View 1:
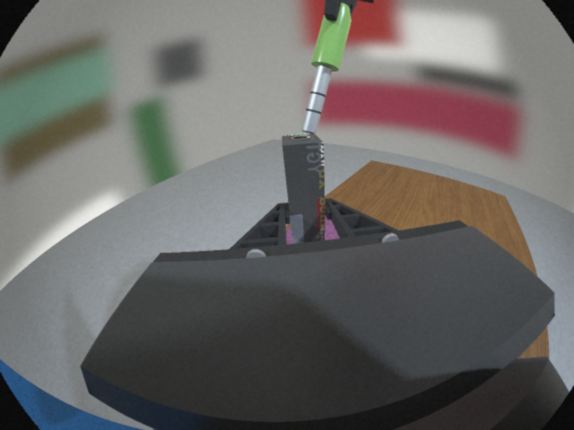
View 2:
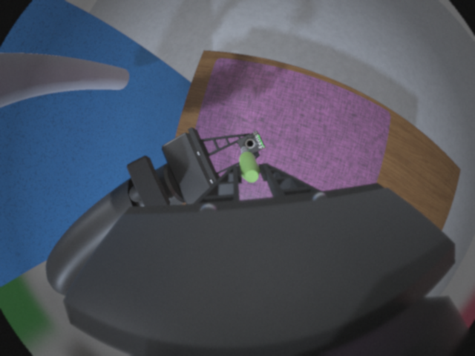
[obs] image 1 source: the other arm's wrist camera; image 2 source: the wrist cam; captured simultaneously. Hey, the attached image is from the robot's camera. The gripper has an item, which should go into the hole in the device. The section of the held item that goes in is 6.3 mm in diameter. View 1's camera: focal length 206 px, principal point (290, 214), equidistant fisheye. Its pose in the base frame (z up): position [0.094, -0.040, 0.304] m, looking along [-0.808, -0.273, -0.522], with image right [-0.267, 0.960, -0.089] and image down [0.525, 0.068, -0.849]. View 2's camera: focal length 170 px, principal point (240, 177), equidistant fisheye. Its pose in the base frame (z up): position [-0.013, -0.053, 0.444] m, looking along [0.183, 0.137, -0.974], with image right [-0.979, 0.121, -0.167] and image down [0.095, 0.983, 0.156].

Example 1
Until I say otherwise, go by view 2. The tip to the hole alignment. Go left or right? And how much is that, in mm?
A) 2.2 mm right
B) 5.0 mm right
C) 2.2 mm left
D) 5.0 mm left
B
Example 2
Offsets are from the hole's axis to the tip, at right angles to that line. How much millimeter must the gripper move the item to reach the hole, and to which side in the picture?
5.0 mm to the right
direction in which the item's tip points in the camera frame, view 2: [-0.05, -0.40, 0.92]
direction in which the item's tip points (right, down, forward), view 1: [-0.22, 0.88, 0.43]
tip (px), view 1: (308, 133)
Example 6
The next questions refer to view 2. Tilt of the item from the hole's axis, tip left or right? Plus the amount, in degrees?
12 degrees left
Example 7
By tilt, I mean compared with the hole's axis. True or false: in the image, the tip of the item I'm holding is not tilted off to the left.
False
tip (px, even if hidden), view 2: (244, 149)
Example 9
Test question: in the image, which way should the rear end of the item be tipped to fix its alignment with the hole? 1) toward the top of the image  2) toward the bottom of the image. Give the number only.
1
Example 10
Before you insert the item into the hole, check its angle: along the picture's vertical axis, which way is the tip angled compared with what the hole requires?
Up
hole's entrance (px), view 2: (250, 143)
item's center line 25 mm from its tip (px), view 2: (246, 157)
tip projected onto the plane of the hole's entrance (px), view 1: (308, 139)
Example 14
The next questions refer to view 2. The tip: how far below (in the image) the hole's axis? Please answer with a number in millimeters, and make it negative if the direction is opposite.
5.5
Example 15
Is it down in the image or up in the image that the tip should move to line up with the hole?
up
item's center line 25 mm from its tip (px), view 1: (322, 77)
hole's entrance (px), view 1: (300, 137)
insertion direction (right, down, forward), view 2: [0.17, -0.16, 0.97]
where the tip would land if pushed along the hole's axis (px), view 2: (244, 149)
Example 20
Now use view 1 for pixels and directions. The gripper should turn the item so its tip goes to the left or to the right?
So the tip goes to the right.
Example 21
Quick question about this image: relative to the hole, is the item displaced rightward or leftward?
It's displaced rightward.
